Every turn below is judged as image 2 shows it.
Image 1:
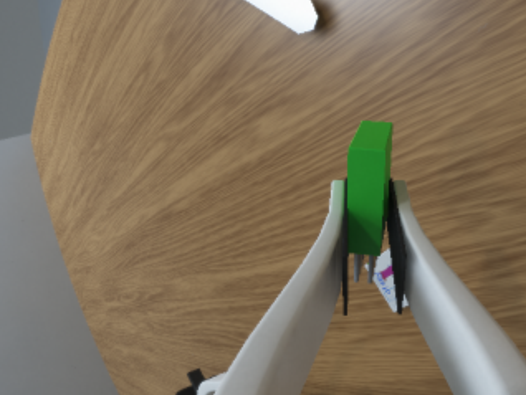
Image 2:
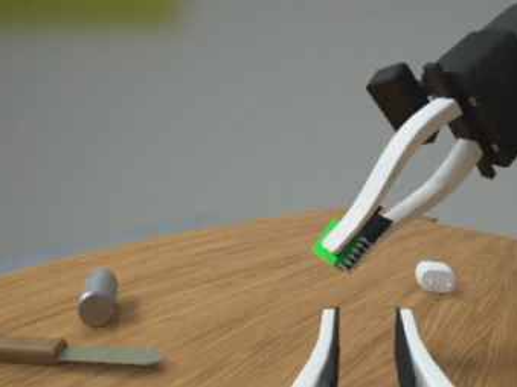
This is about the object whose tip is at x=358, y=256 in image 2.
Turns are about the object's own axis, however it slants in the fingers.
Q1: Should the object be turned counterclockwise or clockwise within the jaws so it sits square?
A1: Clockwise

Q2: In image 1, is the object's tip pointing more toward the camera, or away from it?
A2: Away
